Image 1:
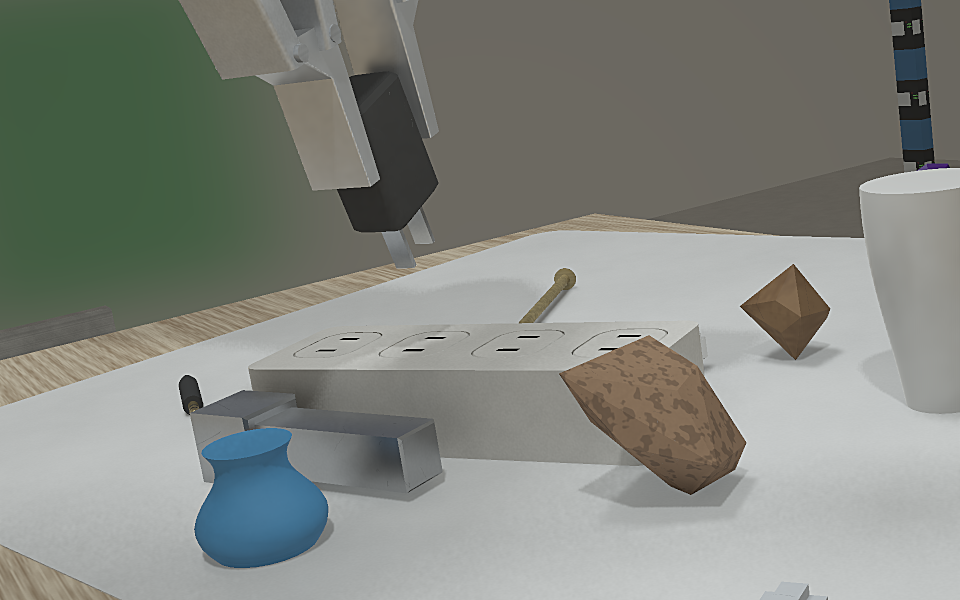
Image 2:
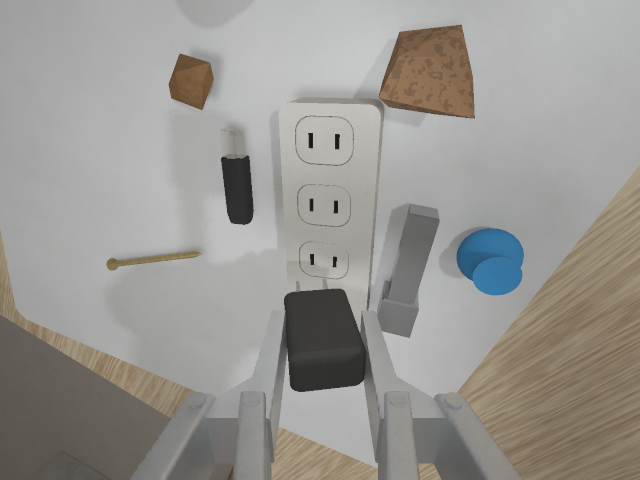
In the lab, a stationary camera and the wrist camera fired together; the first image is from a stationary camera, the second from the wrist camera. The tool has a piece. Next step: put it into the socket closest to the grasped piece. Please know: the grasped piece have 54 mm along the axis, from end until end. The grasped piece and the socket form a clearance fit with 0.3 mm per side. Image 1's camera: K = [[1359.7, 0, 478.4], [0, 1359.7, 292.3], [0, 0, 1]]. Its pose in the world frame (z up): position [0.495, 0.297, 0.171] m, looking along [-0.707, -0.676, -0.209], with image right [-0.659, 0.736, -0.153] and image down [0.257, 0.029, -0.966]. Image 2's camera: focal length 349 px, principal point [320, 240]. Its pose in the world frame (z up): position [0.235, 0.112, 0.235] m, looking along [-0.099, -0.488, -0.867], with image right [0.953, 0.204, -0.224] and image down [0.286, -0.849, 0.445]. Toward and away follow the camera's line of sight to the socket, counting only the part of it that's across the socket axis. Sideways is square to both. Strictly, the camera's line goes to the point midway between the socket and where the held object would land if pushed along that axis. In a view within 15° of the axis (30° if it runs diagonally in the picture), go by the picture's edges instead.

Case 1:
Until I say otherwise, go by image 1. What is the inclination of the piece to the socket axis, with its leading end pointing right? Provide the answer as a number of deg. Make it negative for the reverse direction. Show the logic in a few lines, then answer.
Leading end at [416, 255]
30 mm back along its center line: [381, 168]
If it were straight, that would be at [399, 154]
The difference has a component of 19.9 px left
At about 3.49 px/mm, that's 19.9 / 3.49 = 5.7 mm
Its back end leans asin(5.7 / 30) = 11° that way, so its leading end points right
Final answer: +11
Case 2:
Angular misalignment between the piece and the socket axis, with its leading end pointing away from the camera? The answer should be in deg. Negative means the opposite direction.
+18
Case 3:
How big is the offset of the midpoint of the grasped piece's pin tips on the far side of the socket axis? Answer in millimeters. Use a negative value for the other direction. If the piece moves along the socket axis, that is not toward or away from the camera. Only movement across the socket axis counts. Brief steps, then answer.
Image 1: leading end at [416, 255], socket at [424, 344]
Image 2: leading end at [310, 285], socket at [323, 260]
Let g be the gap along the axis, d the offset away from image 1's camera, and s the offset to the right in image 1
s ≈ 2.0 mm
In image 1 it looks 26.2 mm out along the axis: 0.97 g + 0.24 d = 26.2
In image 2 it looks -0.9 mm across the axis (right is positive): -0.59 d - 0.81 s = -0.9
Solving: g = 27.3 mm, d = -1.2 mm
Final answer: -1.2
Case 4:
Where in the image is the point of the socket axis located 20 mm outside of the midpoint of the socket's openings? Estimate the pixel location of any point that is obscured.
[413, 279]
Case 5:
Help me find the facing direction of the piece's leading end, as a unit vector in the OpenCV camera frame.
[0.31, 0.81, 0.50]
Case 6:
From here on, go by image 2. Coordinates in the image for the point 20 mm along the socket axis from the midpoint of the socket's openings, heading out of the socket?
[314, 280]
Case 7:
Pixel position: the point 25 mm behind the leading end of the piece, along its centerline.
[317, 318]
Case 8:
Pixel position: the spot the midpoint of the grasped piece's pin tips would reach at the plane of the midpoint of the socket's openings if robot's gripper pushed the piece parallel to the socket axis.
[323, 257]
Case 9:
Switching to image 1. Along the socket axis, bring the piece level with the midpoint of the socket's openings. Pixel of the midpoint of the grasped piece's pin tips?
[431, 343]
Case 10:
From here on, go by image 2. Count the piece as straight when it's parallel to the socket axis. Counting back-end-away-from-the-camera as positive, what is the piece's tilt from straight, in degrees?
-8 degrees
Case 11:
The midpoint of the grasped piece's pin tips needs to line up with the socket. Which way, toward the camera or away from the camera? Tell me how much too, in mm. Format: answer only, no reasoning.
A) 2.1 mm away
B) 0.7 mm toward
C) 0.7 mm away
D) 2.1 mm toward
A
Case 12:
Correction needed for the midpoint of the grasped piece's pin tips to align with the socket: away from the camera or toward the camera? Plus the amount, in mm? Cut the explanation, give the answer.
away, 2.1 mm
